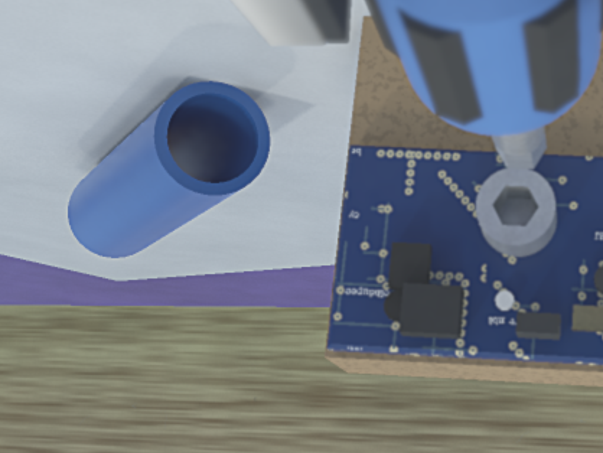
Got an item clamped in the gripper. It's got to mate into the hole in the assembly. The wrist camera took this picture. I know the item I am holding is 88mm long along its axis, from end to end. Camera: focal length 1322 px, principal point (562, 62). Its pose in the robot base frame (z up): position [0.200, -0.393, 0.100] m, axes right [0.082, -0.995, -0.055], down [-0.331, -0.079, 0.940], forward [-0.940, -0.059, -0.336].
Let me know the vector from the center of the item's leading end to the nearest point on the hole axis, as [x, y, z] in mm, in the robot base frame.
[-0.3, 3.1, 0.0]
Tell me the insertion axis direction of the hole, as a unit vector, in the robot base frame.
[-0.99, -0.10, 0.00]
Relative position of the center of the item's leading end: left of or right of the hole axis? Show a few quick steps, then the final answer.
Tip at (521, 148), hole at (515, 205)
Gap along the axis ≈ 39.5 mm
Pushed straight in, it lands at (532, 206)
Its miss has a component of 16.5 px right
Scale that way ≈ 5.36 px/mm
Offset = 16.5 / 5.36 = 3.1 mm
Final answer: right
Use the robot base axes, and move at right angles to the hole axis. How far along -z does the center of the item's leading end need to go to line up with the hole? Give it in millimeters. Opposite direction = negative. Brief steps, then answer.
Move right ≈ -3.1 mm, along [0.10, -0.99, -0.06]
Move down in the image ≈ -0.2 mm, along [0.01, -0.05, 1.00]
z: -3.1 × -0.06 + -0.2 × 1.0 = 0.0 mm
Final answer: 0.0
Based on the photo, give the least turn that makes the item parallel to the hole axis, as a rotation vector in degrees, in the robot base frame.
[0, 0, 0]
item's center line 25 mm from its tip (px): (512, 99)
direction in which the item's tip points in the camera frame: [0.02, 0.34, 0.94]
